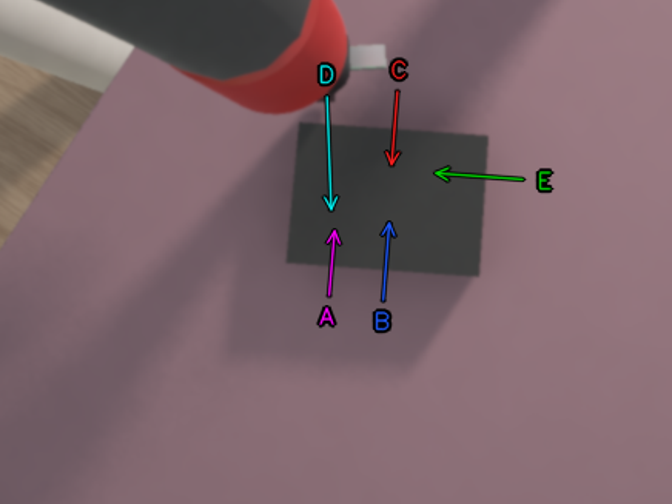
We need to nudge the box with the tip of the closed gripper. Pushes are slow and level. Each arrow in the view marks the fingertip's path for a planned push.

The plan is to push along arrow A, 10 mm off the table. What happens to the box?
It slides, and turns clockwise by about 15° (seen from above).

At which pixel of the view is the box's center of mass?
[390, 199]

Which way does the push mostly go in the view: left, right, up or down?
up
